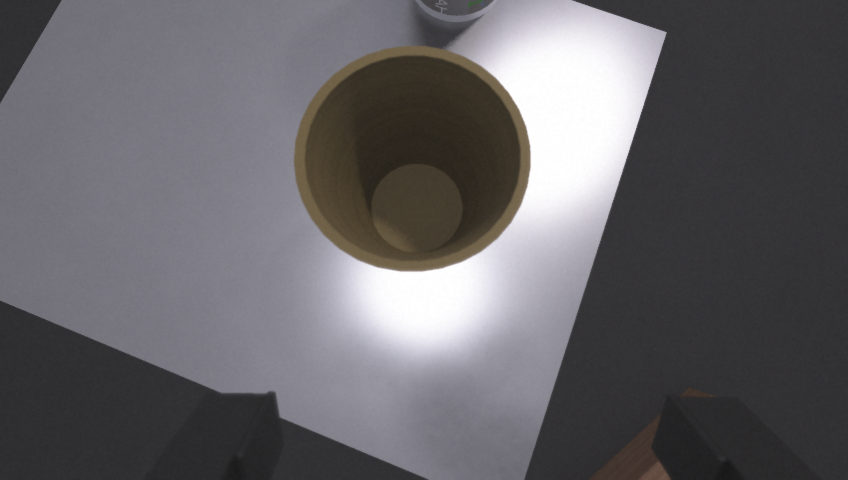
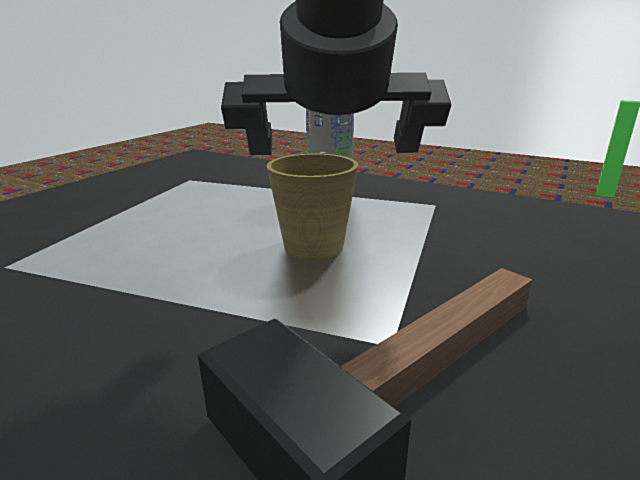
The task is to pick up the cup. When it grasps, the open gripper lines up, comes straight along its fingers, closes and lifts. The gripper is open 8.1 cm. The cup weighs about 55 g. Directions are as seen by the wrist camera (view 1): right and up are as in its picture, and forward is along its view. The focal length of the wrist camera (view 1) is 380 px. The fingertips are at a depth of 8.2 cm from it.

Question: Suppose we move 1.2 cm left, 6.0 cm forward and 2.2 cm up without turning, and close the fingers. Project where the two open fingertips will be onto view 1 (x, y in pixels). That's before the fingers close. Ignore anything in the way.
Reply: (310, 282) and (527, 284)

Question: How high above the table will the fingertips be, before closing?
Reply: 5.1 cm

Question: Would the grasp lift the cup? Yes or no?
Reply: No
